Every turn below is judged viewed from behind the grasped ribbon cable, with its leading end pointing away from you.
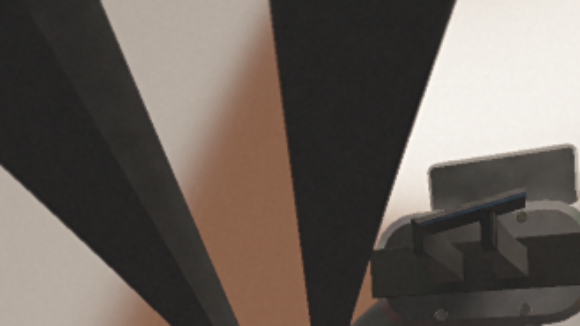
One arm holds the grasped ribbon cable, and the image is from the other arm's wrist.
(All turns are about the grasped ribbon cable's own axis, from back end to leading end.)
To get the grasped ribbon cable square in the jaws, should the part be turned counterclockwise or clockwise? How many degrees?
Counterclockwise, 11°
